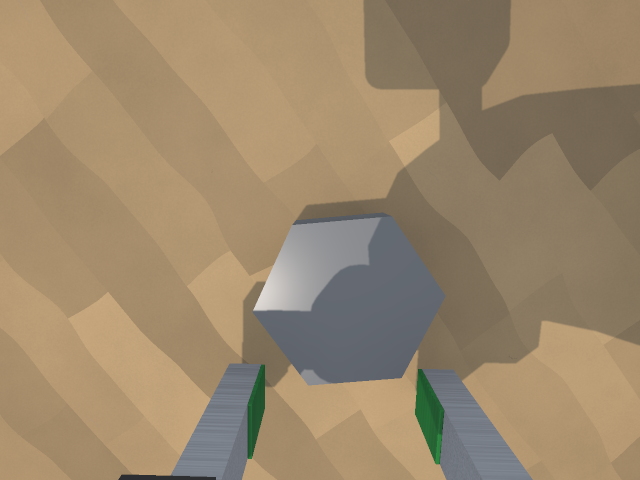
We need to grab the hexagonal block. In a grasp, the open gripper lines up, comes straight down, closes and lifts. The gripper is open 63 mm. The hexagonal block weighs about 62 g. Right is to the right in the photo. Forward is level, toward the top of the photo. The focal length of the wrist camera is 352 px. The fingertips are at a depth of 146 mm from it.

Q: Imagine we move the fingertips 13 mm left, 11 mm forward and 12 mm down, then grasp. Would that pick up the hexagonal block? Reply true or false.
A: false
